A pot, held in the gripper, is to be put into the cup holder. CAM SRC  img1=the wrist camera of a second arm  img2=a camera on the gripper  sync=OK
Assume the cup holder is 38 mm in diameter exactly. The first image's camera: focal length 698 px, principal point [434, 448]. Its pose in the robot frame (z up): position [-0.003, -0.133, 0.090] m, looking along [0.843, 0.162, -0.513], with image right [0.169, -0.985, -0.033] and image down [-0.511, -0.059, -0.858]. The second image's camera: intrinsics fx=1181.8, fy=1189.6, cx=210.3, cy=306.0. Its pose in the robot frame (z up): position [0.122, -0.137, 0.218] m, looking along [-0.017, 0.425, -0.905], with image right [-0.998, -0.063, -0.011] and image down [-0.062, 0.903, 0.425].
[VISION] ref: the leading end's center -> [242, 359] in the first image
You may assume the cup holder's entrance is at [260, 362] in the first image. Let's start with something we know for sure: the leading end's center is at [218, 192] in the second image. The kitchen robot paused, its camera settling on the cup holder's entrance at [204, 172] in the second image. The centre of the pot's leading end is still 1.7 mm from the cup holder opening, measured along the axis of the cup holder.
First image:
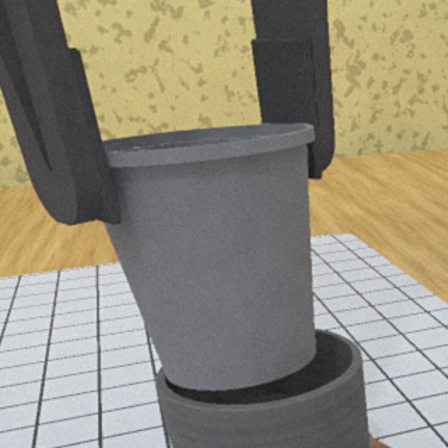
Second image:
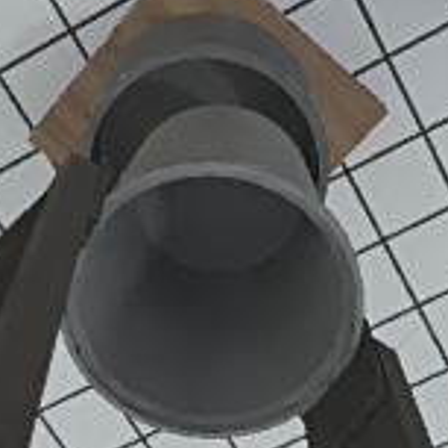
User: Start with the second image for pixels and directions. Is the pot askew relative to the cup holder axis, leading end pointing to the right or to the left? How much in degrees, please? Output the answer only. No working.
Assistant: 1° right

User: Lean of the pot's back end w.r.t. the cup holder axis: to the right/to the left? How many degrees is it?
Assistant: 1° left

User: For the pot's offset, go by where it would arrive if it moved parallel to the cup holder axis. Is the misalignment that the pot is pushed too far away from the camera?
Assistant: Yes

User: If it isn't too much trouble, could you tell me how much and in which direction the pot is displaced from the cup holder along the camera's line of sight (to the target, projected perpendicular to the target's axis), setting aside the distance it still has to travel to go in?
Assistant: 2.8 mm away from the camera

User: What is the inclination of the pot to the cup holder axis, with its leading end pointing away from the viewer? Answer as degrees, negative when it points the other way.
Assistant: -2

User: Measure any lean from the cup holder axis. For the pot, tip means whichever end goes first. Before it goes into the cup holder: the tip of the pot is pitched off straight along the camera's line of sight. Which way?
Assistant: Toward the lens
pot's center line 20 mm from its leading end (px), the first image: [220, 260]
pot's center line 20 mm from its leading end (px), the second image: [215, 243]
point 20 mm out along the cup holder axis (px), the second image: [202, 216]
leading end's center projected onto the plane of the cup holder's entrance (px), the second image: [219, 189]
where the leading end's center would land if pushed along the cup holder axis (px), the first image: [243, 367]

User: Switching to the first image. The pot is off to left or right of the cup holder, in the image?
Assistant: Left

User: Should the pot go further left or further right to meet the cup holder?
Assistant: right
